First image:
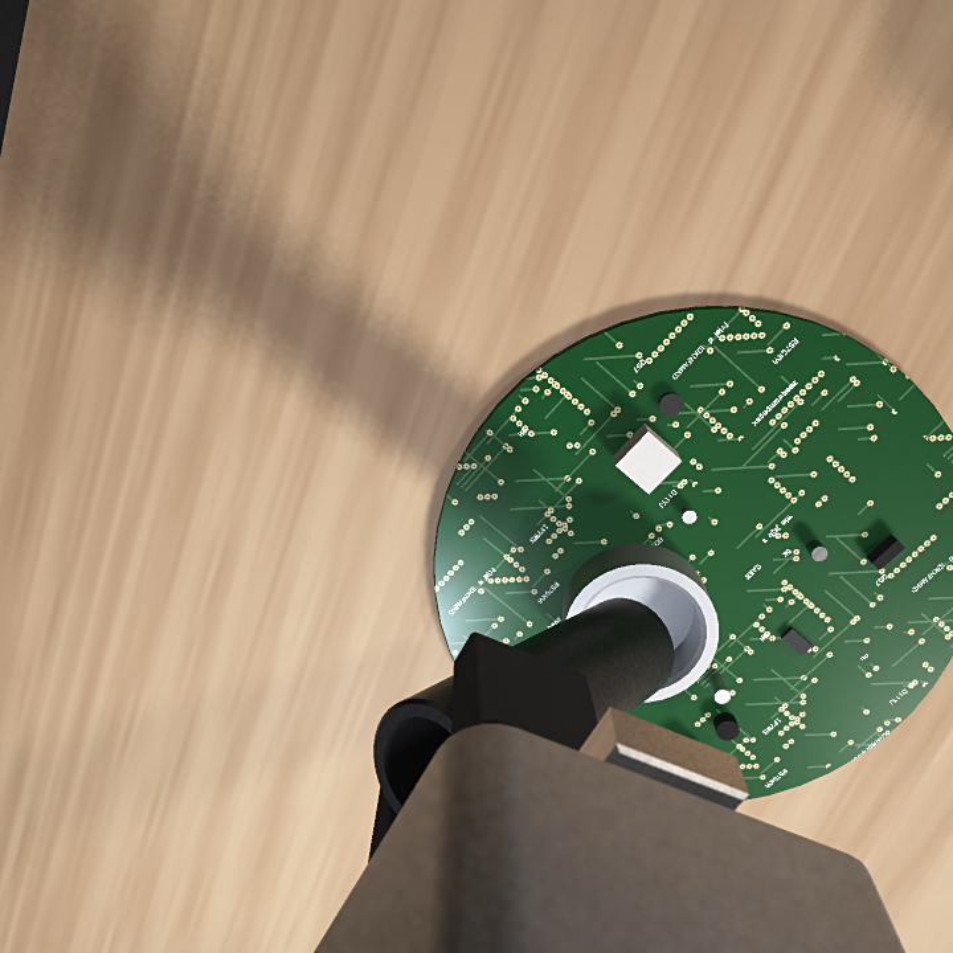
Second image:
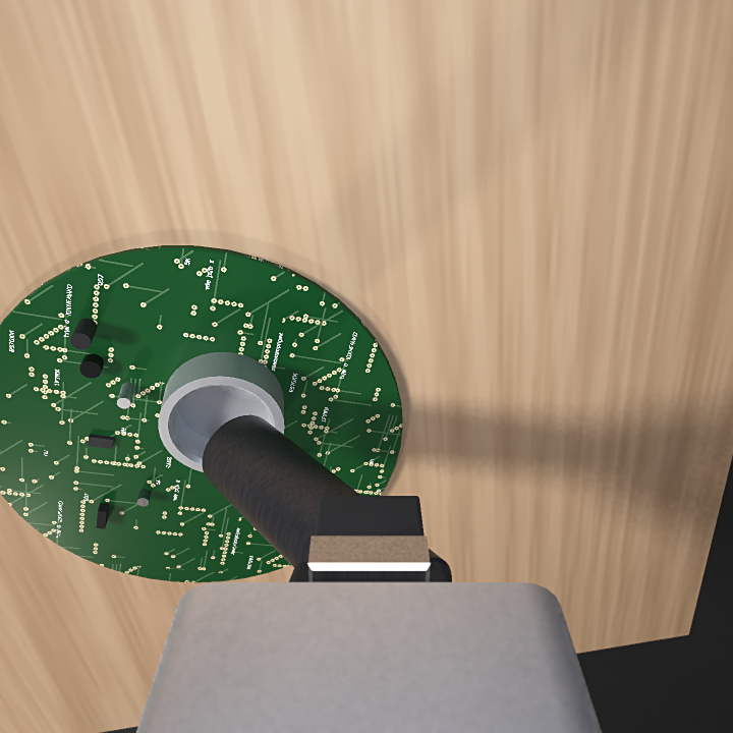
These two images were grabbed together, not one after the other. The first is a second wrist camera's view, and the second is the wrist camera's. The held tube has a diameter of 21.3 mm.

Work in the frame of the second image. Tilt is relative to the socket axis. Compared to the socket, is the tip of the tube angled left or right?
Left.
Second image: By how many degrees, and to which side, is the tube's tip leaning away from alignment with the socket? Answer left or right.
30.3 degrees, left
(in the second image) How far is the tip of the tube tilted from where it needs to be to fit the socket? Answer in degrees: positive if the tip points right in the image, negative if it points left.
-30.3°
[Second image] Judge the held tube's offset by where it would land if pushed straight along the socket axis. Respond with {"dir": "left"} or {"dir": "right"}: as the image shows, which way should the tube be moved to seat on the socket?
{"dir": "left"}
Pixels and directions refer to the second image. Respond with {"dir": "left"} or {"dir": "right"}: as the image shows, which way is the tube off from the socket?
{"dir": "right"}
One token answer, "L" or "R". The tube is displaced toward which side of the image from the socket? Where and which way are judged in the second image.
R
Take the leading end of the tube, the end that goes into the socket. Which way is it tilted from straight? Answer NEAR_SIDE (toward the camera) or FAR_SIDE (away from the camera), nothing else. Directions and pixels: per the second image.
FAR_SIDE
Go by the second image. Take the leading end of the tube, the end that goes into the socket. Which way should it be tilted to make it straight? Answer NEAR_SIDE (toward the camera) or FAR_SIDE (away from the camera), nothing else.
NEAR_SIDE
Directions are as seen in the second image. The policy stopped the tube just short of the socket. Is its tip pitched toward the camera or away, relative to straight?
Its tip is pitched away from the camera.
